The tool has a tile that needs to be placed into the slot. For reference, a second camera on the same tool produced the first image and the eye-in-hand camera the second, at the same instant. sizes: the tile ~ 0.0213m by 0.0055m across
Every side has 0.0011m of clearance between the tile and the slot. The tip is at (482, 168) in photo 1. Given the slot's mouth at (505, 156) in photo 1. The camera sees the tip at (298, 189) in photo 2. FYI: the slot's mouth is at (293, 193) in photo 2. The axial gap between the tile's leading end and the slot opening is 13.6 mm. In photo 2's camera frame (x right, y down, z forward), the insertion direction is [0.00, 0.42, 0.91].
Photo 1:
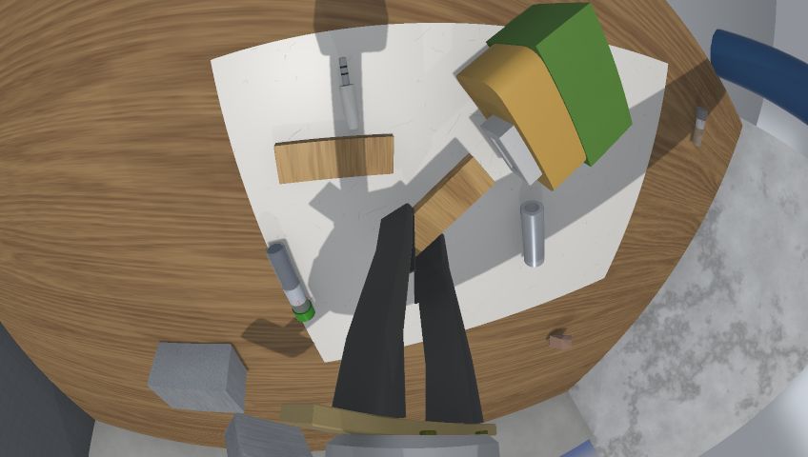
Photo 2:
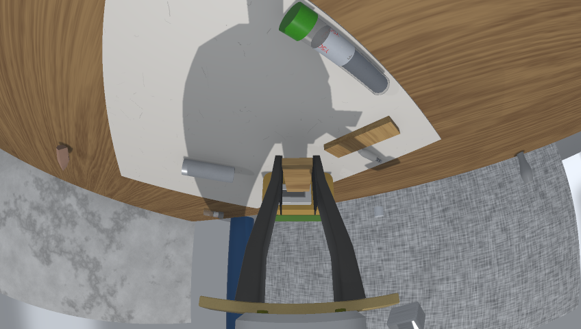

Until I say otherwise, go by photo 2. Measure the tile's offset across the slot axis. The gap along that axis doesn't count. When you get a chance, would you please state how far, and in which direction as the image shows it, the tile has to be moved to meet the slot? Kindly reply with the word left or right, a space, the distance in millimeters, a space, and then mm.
left 4.2 mm

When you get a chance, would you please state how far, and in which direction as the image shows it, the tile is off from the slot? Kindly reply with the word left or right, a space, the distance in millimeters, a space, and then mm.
right 4.2 mm

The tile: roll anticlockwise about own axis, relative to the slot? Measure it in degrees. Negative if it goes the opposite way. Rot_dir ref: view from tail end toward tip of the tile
0

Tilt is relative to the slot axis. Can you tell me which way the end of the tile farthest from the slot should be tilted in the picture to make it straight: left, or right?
Right

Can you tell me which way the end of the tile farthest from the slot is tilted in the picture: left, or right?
Left
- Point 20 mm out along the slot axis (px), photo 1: (477, 181)
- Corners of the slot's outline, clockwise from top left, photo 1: (491, 138), (498, 143), (519, 173), (511, 167)
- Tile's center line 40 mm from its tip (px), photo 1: (426, 221)
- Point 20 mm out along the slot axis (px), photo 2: (293, 187)
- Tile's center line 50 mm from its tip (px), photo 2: (297, 168)
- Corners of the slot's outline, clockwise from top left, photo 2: (282, 189), (305, 189), (305, 196), (282, 196)
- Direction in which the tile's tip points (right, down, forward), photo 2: [0.04, 0.42, 0.91]
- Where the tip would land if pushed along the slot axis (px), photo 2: (297, 193)
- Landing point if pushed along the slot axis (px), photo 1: (502, 150)

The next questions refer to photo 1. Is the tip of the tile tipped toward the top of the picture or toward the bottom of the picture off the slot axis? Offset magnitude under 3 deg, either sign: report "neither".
neither

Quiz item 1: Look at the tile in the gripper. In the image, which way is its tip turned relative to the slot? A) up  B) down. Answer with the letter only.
A
